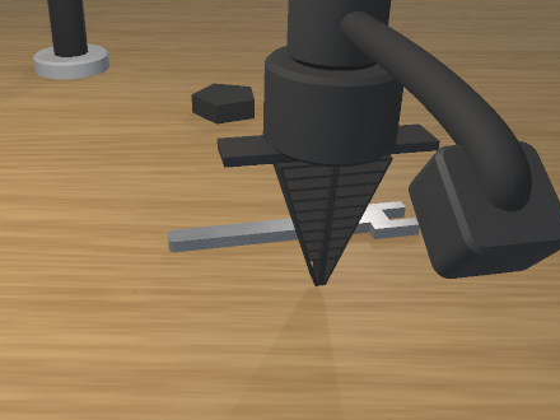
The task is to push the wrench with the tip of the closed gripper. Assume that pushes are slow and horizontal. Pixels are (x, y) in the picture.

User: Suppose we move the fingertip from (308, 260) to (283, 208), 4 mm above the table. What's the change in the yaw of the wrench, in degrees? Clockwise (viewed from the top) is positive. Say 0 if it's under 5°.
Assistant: 26

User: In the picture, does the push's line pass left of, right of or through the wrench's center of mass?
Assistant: Left of it

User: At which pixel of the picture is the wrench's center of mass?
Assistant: (304, 227)
